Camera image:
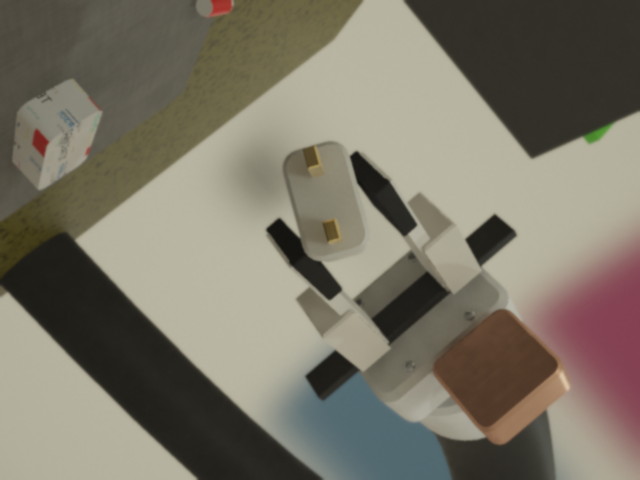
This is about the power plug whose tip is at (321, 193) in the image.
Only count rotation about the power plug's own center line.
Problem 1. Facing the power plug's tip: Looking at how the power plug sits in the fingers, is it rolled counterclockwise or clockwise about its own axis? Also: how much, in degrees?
Clockwise, 25 deg
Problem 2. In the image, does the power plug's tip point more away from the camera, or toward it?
Toward
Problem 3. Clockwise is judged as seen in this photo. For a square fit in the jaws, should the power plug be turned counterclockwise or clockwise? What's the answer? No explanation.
Counterclockwise
